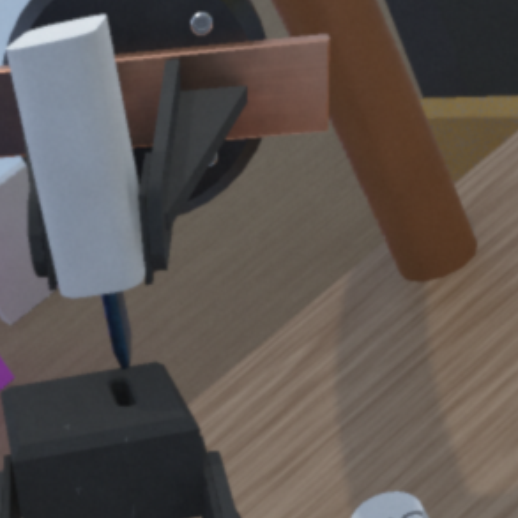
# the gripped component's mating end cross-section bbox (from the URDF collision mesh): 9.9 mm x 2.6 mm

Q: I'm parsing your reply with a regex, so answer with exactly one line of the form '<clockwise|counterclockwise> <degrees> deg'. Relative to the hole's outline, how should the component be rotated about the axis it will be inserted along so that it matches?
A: counterclockwise 15 deg
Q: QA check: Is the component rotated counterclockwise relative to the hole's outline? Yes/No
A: No
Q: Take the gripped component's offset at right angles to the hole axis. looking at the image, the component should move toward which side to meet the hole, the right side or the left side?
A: the left side
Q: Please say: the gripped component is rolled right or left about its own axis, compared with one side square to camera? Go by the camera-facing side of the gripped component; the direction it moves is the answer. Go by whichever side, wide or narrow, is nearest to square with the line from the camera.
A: left
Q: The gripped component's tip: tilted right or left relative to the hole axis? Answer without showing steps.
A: right
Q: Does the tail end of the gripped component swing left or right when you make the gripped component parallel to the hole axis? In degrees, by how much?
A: 5 degrees right
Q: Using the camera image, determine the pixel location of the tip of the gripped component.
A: [126, 361]
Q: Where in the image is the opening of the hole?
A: [122, 391]
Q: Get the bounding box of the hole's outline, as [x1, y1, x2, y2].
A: [109, 378, 135, 405]
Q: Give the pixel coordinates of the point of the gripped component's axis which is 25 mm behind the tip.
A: [97, 222]
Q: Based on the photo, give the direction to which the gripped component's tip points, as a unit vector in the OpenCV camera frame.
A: [0.21, 0.88, 0.42]
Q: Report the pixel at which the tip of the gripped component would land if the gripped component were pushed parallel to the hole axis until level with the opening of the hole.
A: [129, 388]
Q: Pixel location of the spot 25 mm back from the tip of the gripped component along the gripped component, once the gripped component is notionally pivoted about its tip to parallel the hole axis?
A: [111, 220]
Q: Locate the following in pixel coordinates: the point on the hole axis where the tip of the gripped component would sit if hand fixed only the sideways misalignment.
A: [119, 364]
